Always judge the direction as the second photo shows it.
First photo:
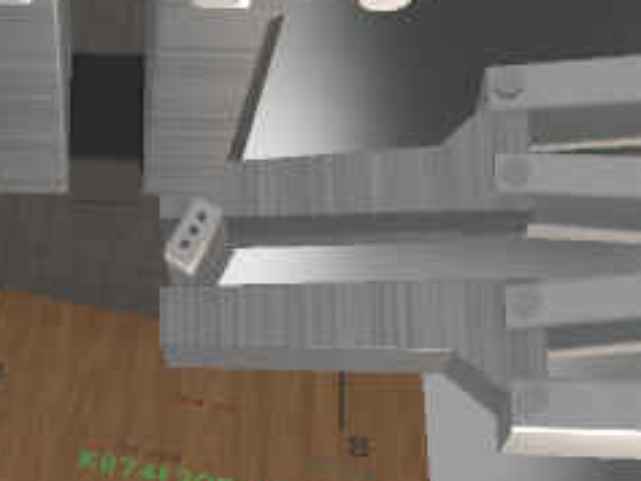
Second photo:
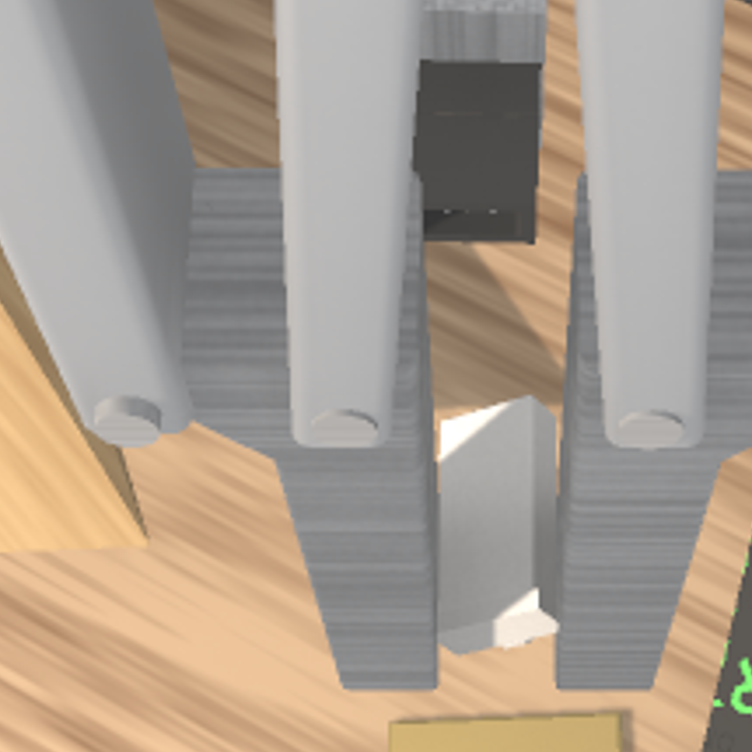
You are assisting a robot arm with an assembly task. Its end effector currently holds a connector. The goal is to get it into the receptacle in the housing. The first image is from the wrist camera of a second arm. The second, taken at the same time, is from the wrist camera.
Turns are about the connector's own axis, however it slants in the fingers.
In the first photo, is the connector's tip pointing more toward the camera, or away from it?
toward

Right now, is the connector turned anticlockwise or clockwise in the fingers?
anticlockwise

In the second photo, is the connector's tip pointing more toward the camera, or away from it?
away
